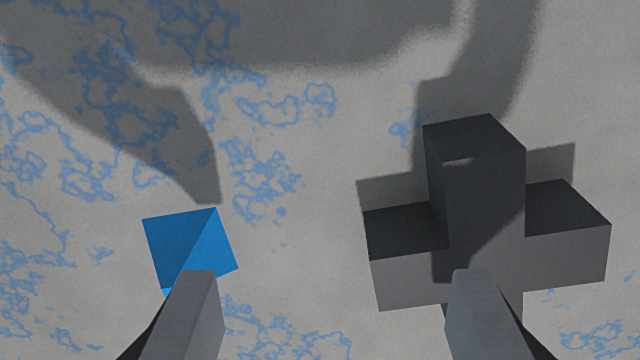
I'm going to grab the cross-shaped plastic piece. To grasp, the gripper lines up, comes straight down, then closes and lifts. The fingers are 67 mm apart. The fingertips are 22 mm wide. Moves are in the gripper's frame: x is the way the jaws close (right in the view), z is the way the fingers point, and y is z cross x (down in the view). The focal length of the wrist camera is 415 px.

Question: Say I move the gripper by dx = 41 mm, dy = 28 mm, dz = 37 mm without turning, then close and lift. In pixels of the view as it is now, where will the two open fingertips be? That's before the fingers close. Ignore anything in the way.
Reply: (353, 286) and (521, 285)

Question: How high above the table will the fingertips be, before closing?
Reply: 7 mm

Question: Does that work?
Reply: Yes
